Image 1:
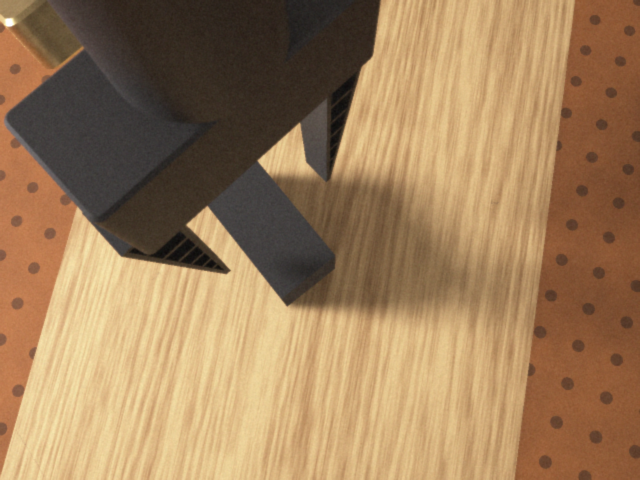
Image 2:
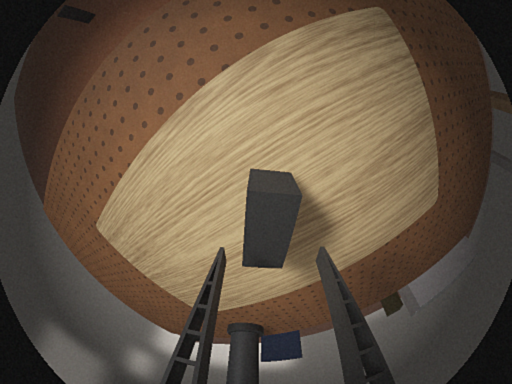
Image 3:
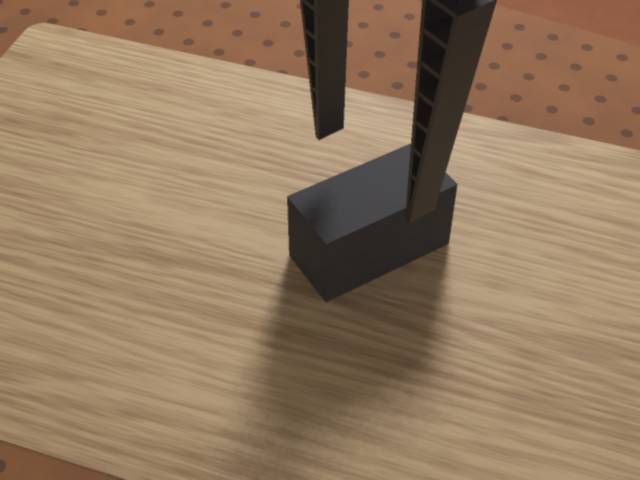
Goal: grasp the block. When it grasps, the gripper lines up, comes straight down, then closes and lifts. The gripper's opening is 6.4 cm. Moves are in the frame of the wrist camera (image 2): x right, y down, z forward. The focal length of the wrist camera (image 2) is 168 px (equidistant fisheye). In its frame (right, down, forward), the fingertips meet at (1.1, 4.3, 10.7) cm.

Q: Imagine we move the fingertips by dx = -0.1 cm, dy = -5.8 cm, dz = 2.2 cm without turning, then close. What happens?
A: It's held firmly, and lifts cleanly.

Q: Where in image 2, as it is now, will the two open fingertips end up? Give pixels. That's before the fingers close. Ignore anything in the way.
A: (228, 172) and (309, 173)
